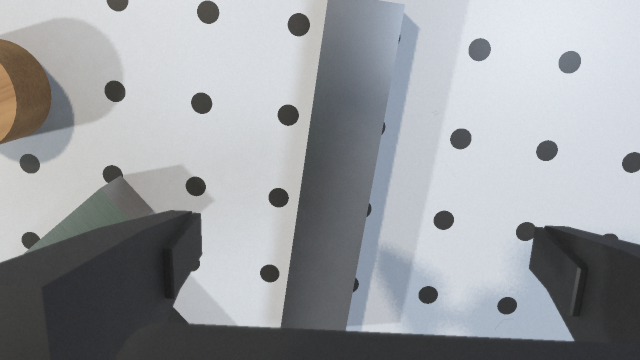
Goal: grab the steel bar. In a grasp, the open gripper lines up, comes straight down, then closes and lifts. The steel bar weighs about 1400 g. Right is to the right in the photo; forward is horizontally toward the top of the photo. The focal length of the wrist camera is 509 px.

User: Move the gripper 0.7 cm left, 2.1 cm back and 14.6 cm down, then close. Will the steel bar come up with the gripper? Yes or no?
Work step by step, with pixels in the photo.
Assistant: Open fingertips: (258, 173) and (417, 180)
Their height above the table: 0.7 cm
Way in: clear.
The fingers overlap it by 1.7 cm from their tips.
Width at the pads: 3.8 cm
Once gripped, the pads press on it about 5° from head-on.
Weight: about 1400 g
Center of mass: (336, 181), 0.1 cm horizontally from the middle of where it's gripped
The pads can hold that.
Answer: Yes

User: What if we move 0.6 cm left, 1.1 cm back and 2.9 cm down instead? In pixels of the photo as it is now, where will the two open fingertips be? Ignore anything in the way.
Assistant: (210, 232) and (477, 243)

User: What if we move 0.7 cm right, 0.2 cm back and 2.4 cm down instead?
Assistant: (243, 212) and (525, 224)

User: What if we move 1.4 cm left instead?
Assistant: (149, 233) and (476, 246)

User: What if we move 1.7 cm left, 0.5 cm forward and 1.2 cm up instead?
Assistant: (121, 231) and (481, 247)

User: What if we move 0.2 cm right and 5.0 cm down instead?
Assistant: (243, 184) and (486, 193)

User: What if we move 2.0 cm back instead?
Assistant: (206, 299) and (523, 313)

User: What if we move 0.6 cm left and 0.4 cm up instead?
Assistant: (176, 239) and (514, 253)
